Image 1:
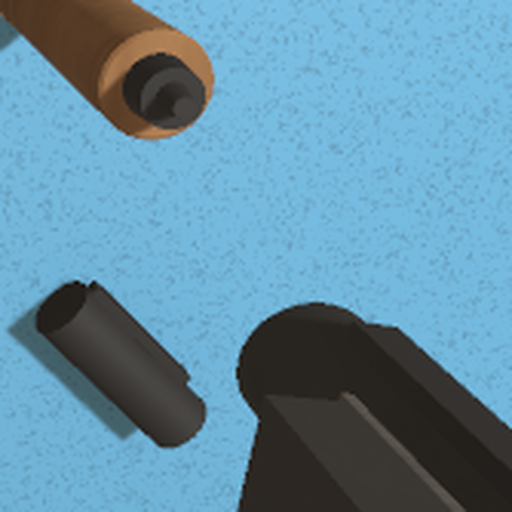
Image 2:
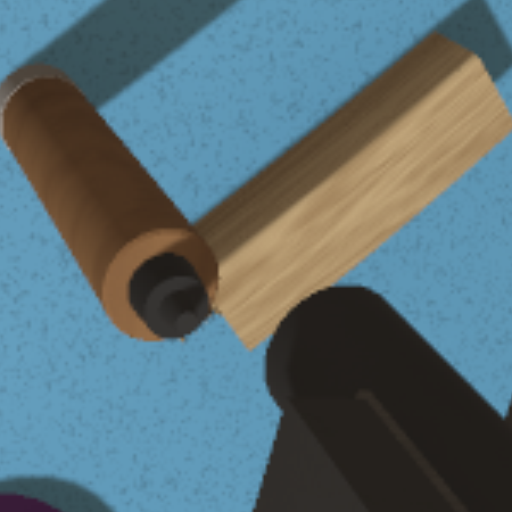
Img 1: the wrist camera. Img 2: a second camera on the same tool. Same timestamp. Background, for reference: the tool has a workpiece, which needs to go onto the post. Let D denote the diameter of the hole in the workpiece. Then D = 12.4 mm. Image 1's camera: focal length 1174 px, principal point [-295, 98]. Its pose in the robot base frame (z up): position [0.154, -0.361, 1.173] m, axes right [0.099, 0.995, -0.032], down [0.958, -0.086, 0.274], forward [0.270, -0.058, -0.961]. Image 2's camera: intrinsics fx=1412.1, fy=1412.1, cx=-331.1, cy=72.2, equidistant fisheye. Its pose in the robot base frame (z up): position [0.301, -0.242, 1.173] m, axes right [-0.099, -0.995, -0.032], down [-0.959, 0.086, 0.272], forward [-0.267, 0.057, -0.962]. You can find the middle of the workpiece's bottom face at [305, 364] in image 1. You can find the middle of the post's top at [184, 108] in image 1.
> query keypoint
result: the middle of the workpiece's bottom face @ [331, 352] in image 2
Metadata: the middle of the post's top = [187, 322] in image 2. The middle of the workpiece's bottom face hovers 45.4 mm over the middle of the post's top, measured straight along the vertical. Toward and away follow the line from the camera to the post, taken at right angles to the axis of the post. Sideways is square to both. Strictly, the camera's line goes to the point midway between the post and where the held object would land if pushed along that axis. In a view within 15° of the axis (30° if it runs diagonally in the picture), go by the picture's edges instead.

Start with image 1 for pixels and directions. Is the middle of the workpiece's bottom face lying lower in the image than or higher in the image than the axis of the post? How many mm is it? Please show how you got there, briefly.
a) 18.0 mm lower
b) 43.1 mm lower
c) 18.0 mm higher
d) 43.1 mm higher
Leading end at [305, 364], post at [184, 108]
Gap along the axis ≈ 45.4 mm
Pushed straight on, it lands at [171, 220]
Its miss has a component of 112.7 px down in the image
Scale that way ≈ 6.27 px/mm
Offset = 112.7 / 6.27 = 18.0 mm
Answer: a
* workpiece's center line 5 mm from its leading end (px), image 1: [326, 386]
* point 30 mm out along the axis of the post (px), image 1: [270, 175]
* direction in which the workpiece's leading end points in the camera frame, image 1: [0.03, -0.29, 0.96]
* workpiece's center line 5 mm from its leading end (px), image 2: [349, 373]
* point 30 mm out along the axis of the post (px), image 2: [258, 428]
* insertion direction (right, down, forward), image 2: [0.03, -0.27, 0.96]
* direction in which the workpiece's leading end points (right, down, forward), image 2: [0.03, -0.26, 0.97]
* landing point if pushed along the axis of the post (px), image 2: [203, 203]
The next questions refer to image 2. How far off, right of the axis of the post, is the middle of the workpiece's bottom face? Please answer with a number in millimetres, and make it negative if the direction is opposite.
11.9
